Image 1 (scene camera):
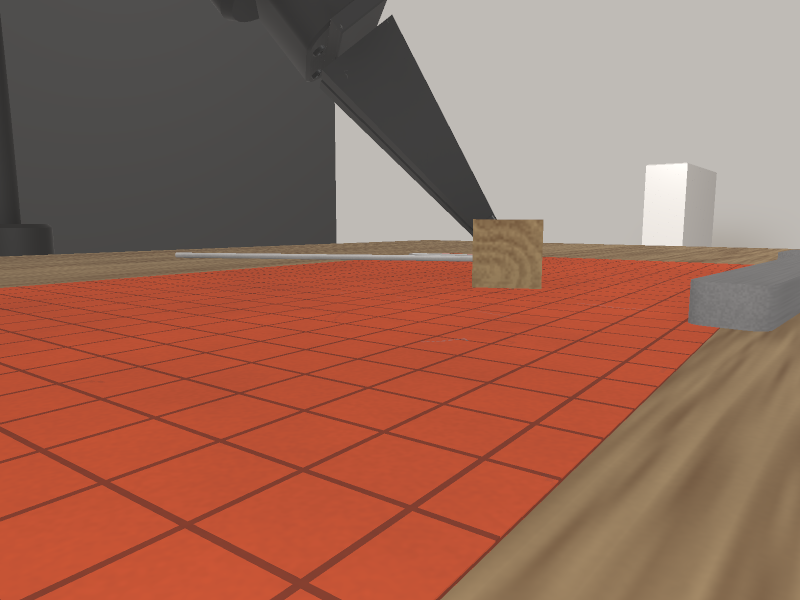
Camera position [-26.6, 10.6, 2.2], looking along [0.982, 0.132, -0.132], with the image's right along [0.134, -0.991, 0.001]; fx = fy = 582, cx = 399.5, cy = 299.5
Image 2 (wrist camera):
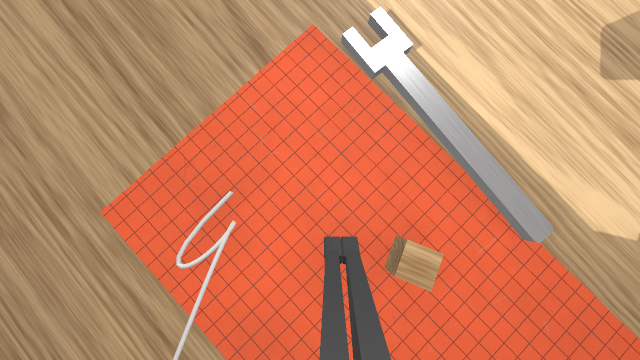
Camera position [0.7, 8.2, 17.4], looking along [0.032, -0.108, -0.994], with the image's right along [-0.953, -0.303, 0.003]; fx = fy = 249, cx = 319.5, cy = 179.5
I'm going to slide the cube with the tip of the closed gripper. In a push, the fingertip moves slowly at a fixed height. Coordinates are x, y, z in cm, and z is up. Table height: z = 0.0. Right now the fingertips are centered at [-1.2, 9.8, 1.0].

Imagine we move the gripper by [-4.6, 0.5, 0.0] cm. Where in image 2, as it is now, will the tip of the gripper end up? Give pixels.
[406, 271]

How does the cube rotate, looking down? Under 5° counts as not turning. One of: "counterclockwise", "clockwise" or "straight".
counterclockwise

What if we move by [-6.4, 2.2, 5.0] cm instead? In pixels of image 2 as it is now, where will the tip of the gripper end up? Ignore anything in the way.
[479, 351]
